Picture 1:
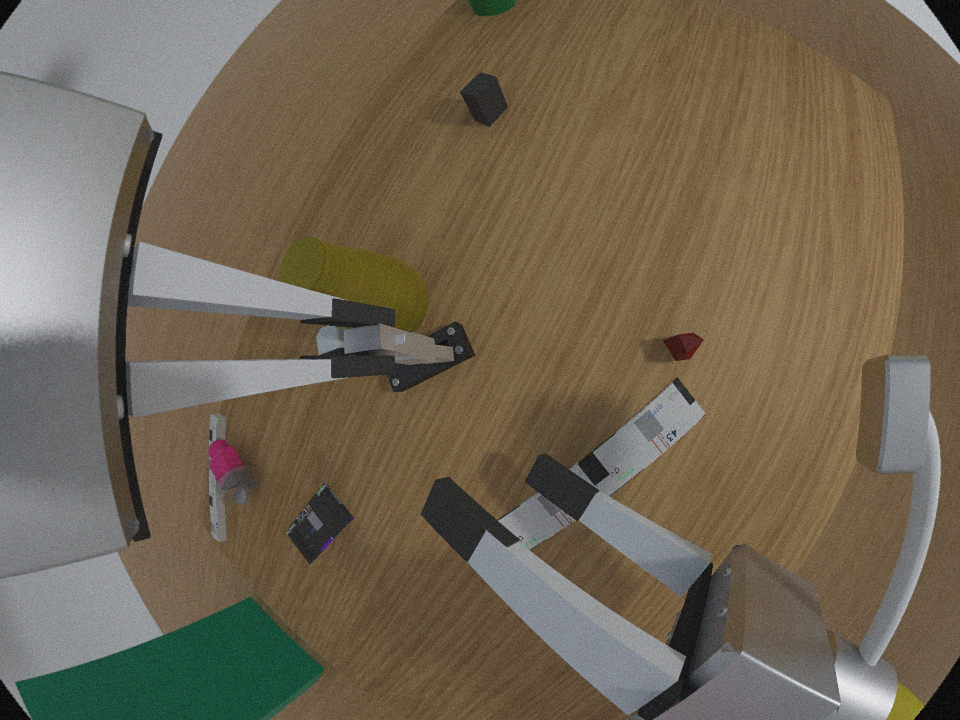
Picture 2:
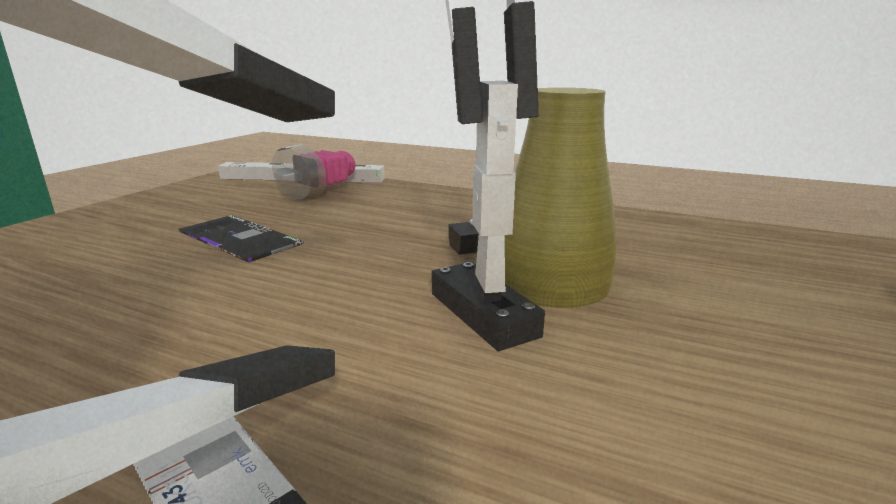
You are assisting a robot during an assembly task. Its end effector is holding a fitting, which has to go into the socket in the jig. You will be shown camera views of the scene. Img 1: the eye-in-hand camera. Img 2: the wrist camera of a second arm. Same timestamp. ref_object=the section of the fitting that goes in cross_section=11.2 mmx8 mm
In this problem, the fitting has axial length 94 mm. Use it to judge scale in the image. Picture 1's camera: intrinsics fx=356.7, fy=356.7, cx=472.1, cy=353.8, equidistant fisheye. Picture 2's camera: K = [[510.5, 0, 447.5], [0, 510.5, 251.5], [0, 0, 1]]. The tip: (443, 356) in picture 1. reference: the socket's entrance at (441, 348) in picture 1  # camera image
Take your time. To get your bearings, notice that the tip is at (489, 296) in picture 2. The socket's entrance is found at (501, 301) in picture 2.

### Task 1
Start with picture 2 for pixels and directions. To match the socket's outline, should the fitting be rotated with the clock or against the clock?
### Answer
against
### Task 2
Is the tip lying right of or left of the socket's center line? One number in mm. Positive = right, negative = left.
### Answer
-5.7
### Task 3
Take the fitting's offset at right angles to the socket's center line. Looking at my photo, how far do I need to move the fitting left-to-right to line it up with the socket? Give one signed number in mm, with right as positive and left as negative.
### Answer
+5.7 mm
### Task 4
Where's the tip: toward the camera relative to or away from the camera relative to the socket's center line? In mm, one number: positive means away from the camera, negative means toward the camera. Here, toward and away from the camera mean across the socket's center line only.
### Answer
-4.4
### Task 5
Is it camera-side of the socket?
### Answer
Yes.
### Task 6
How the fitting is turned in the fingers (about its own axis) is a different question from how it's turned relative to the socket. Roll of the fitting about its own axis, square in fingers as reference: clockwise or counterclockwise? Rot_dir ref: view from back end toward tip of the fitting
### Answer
counterclockwise
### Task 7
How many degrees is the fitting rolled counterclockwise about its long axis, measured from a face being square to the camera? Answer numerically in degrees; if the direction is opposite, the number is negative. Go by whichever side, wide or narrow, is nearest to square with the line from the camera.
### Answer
14
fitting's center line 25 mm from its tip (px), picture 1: (427, 353)
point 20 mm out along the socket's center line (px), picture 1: (429, 345)
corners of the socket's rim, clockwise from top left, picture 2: (486, 298), (501, 294), (516, 305), (500, 309)
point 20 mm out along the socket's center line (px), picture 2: (502, 263)
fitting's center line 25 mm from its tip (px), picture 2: (491, 246)
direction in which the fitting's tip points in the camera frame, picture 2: [0.00, 0.93, 0.38]
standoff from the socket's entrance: 5.0 mm
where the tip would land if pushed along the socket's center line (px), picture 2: (488, 305)
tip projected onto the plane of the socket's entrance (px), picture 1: (445, 357)
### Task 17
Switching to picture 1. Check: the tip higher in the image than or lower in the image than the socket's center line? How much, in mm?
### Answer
lower, 5.4 mm
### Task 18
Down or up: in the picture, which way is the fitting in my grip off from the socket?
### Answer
down
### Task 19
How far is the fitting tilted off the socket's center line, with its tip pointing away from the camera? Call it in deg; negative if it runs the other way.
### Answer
0
